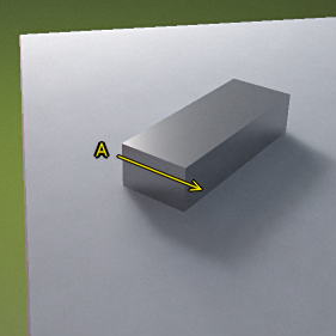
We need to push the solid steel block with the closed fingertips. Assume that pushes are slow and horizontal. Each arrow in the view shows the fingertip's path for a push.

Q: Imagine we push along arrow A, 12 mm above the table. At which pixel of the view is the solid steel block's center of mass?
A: [212, 137]

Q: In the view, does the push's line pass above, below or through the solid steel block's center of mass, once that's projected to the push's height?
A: Below it

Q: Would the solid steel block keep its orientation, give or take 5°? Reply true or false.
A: false
